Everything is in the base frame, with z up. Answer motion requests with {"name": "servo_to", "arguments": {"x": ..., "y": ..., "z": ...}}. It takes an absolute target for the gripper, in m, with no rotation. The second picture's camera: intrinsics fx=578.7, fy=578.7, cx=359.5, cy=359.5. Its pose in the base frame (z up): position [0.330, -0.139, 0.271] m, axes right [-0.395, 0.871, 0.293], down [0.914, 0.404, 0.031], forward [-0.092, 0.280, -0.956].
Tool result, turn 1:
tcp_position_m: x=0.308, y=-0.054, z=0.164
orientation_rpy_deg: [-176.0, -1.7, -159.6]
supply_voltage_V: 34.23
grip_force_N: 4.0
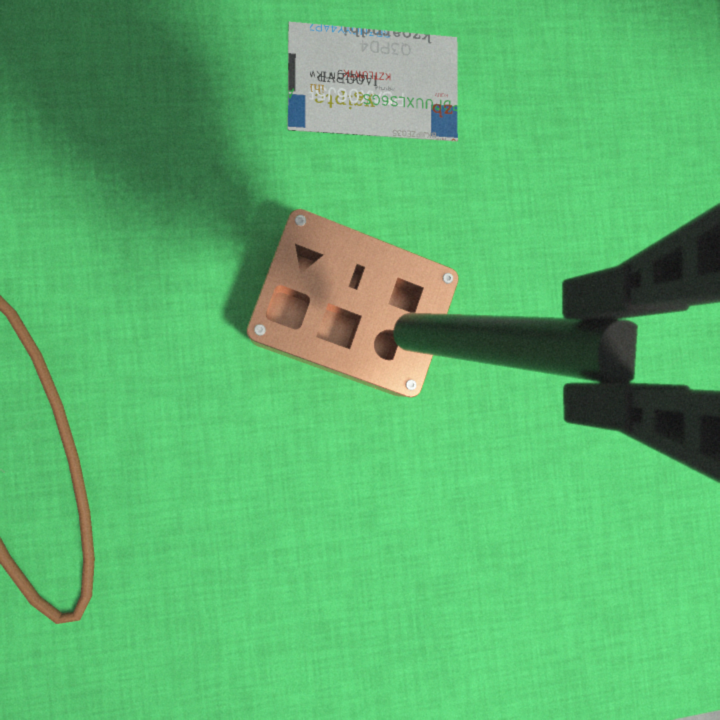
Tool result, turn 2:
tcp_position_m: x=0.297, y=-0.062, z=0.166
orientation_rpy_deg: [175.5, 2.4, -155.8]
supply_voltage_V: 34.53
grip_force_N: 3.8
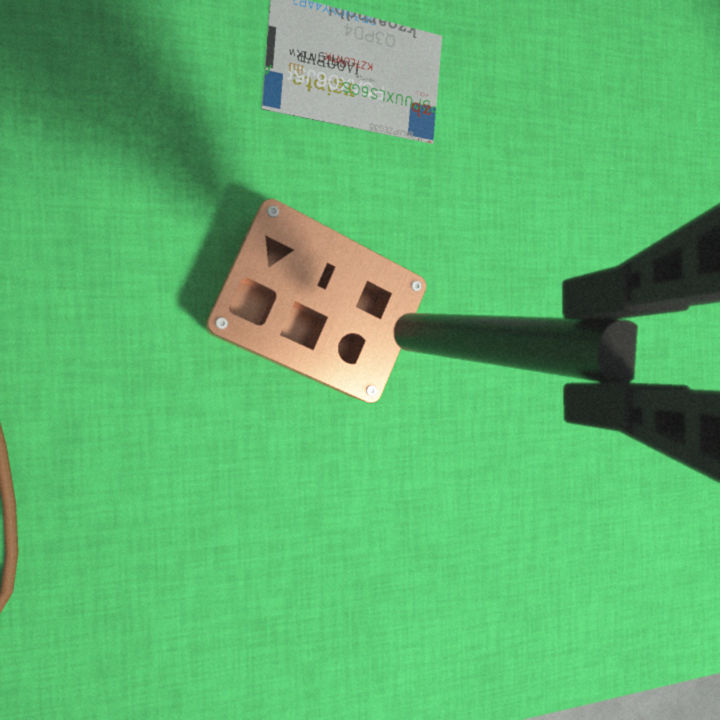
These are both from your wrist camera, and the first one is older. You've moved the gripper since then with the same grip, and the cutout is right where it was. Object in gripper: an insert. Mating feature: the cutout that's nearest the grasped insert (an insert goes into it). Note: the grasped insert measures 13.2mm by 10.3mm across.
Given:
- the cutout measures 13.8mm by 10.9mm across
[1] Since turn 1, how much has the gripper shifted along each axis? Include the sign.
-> x=-0.011, y=-0.008, z=0.002

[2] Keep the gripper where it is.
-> {"name": "servo_to", "arguments": {"x": 0.297, "y": -0.062, "z": 0.166}}
